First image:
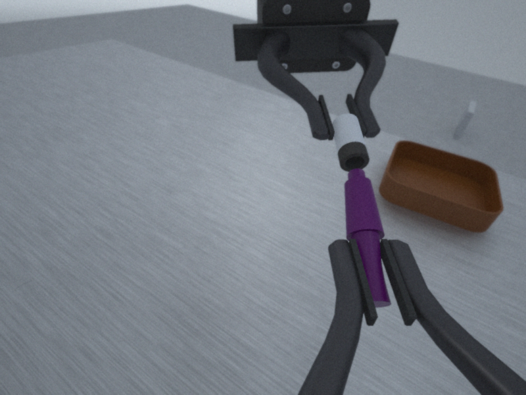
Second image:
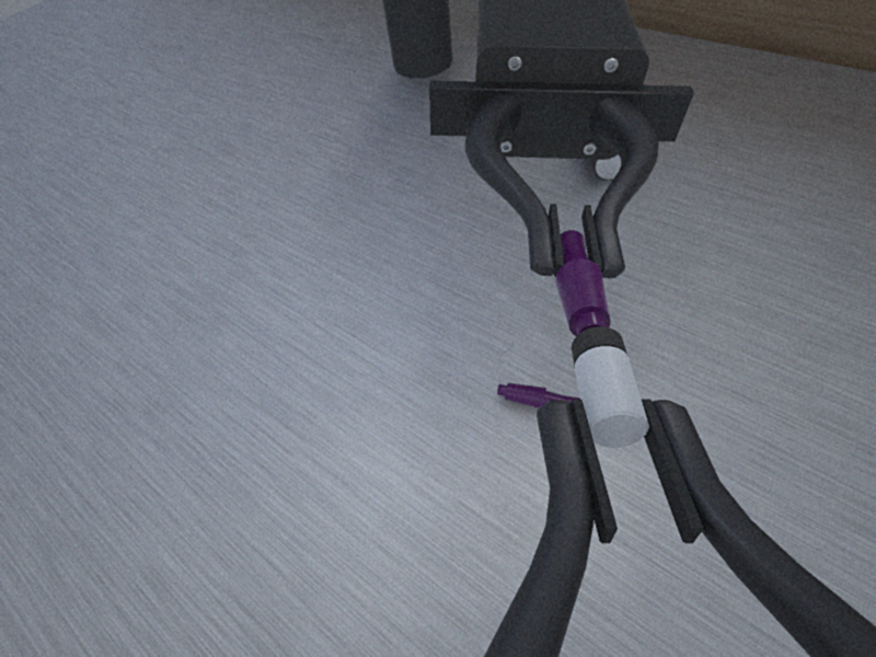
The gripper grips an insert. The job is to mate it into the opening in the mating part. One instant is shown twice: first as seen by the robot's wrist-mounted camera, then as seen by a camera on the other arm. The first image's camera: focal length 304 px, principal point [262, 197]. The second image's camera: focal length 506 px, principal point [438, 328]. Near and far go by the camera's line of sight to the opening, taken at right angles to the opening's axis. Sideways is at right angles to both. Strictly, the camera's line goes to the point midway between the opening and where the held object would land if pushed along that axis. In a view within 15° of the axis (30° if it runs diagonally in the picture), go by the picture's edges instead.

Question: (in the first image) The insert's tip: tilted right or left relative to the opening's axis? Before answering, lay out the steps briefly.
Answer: Tip at [356, 173]
30 mm back along its center line: [366, 246]
If it were straight, that would be at [373, 242]
The difference has a component of 7.6 px left
At about 3.18 px/mm, that's 7.6 / 3.18 = 2.4 mm
Its tail end leans asin(2.4 / 30) = 5° that way, so its tip points right
Answer: Right

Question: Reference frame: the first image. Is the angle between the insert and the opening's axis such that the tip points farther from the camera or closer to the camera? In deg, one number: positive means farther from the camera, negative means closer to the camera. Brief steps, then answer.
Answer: If it were straight, the insert would be seen about 50° from end-on
It's seen about 55° from end-on
Its tail end leans 55 - 50 = 5° farther from the camera, so its tip points closer to the camera
Answer: -5

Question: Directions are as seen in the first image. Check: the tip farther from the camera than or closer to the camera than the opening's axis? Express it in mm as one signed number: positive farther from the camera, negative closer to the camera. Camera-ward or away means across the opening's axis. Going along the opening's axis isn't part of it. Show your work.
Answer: The first image: tip at [356, 173], opening at [354, 162]
The second image: tip at [592, 335], opening at [596, 344]
Let g be the gap along the axis, d the offset away from the first image's camera, and s the offset to the right in the first image
s ≈ -0.4 mm
In the first image it looks 4.0 mm out along the axis: 0.74 g + 0.67 d = 4.0
In the second image it looks 2.3 mm out along the axis: 0.71 g - 0.51 d + 0.49 s = 2.3
Solving: g = 4.4 mm, d = 1.2 mm
Answer: 1.2
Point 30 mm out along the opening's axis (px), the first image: [371, 228]
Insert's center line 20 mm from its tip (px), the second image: [581, 291]
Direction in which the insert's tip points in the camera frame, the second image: [-0.10, 0.57, -0.81]
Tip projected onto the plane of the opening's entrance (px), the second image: [595, 348]
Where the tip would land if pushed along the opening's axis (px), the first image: [354, 165]
